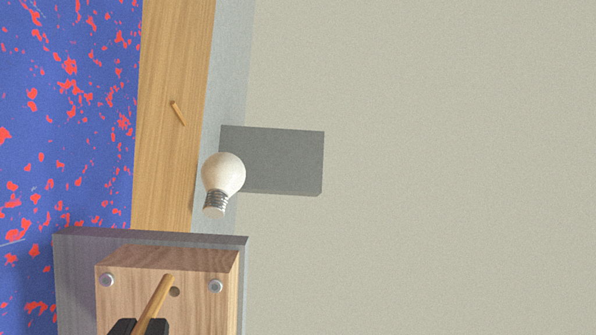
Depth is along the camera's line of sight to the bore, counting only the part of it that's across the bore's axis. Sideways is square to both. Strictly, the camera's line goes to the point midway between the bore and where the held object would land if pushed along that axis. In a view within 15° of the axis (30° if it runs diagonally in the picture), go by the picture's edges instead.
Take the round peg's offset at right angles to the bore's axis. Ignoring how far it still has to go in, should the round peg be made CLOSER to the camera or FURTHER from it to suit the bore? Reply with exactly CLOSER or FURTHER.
FURTHER
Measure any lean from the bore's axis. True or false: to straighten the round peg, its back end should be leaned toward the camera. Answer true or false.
true
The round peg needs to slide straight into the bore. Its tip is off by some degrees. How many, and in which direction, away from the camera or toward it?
14 degrees, toward the camera.
